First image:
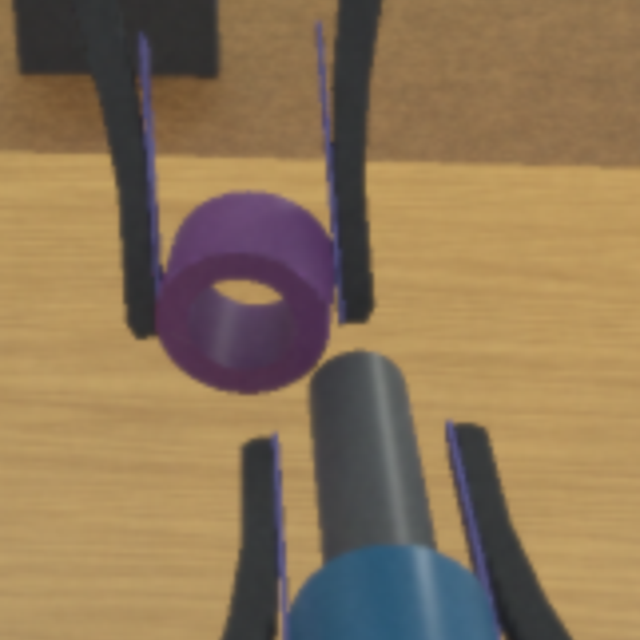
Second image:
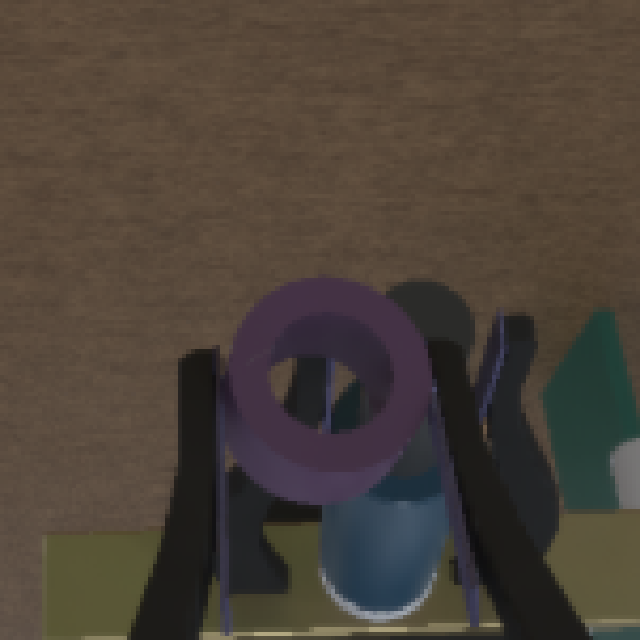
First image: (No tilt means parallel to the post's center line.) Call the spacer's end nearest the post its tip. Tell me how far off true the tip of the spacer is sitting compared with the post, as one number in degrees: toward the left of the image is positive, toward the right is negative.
7°
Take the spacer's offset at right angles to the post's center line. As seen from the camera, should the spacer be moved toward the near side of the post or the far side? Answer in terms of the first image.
far
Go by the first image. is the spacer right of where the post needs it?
no
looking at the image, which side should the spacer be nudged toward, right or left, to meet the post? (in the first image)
right
